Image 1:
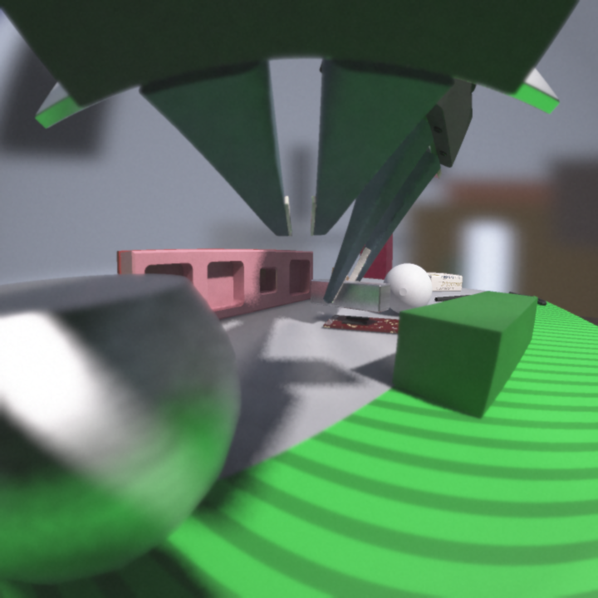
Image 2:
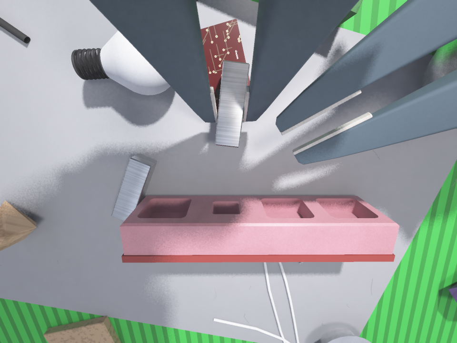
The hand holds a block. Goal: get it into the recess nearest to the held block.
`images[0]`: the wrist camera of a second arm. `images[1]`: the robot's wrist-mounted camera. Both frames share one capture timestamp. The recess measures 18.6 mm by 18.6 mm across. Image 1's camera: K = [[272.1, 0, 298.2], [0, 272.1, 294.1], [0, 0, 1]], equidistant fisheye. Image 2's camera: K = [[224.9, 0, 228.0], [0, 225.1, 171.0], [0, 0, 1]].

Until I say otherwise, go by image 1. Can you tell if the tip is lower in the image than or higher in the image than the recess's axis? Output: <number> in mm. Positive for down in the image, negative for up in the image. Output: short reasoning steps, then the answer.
Tip at [317, 290], recess at [268, 280]
Gap along the axis ≈ 43.9 mm
Pushed straight in, it lands at [268, 286]
Its miss has a component of 5.8 px down in the image
Scale that way ≈ 1.3 px/mm
Offset = 5.8 / 1.3 = 4.5 mm
Final answer: 4.5

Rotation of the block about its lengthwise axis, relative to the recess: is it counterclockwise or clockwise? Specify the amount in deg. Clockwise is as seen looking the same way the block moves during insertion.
Clockwise, 1°

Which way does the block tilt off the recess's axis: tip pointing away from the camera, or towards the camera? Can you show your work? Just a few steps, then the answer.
If it were straight, the block would be seen about 59° from end-on
It's seen about 53° from end-on
Its back end leans 59 - 53 = 6° towards the camera, so its tip points away from the camera
Final answer: Away

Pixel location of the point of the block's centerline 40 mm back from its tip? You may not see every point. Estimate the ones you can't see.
[370, 296]

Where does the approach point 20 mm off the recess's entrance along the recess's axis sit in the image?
[289, 282]

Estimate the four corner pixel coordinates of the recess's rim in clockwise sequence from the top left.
[260, 268], [276, 267], [276, 291], [260, 293]

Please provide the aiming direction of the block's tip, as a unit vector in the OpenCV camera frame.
[-0.75, -0.09, 0.65]

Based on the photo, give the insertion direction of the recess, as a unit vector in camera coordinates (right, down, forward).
[-0.82, -0.09, 0.57]

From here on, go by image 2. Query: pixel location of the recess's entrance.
[226, 207]

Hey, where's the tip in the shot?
[227, 144]

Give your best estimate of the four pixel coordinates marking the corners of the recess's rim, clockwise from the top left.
[213, 201], [238, 201], [240, 213], [212, 213]

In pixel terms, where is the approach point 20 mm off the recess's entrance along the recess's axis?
[226, 180]

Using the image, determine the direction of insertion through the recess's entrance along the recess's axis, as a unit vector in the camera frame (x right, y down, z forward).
[-0.01, 0.96, 0.29]

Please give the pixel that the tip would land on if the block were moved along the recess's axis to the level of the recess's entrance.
[226, 204]

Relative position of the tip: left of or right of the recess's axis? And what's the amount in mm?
Right, 0.4 mm
